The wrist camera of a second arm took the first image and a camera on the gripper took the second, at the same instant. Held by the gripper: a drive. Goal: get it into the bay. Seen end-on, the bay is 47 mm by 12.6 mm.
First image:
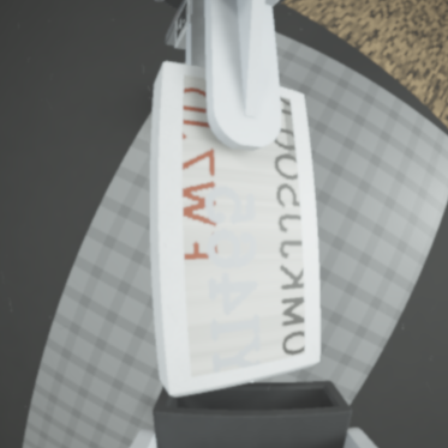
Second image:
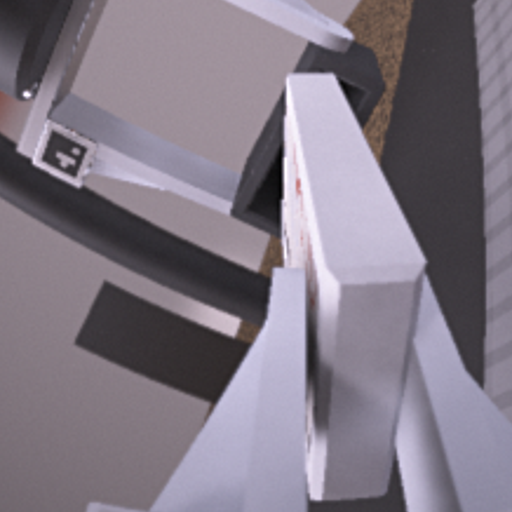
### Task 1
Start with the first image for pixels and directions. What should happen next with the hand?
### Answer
Tilt the drive's back end 5 degrees right and 5 degrees toward the camera, pivoting on its tip. Roll it 25 degrees clockwise, as seen from its back end. Move the drive 2.7 mm right and 0.8 mm away from the camera. Then slide it straight in.
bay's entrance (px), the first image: (252, 397)
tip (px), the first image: (244, 376)
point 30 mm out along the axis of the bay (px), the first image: (258, 298)
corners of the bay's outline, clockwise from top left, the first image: (176, 385), (323, 385), (335, 405), (169, 405)
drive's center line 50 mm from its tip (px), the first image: (237, 198)
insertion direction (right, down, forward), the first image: [-0.03, 0.99, 0.11]
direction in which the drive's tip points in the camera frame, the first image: [0.04, 1.00, 0.02]
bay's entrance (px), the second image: (304, 155)
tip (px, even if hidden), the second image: (306, 157)
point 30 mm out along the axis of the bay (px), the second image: (300, 209)
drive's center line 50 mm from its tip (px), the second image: (328, 261)
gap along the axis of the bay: 7.1 mm
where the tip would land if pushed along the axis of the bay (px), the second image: (307, 146)
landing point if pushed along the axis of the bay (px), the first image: (243, 398)
